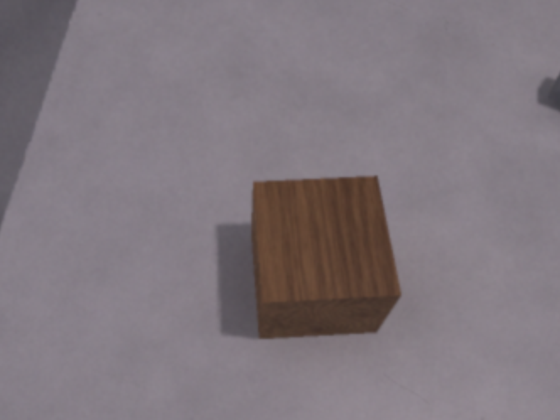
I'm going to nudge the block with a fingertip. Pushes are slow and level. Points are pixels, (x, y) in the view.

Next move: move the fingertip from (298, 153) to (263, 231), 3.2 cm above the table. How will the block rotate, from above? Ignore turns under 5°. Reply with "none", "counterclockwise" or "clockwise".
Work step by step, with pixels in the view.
In the view, it goes mostly down.
The center of mass is at (316, 259). Projected to the push's height, it's at (319, 249).
The push's line passes left of the center of mass.
Pushing down, left of the center of mass, turns it counterclockwise.
Answer: counterclockwise
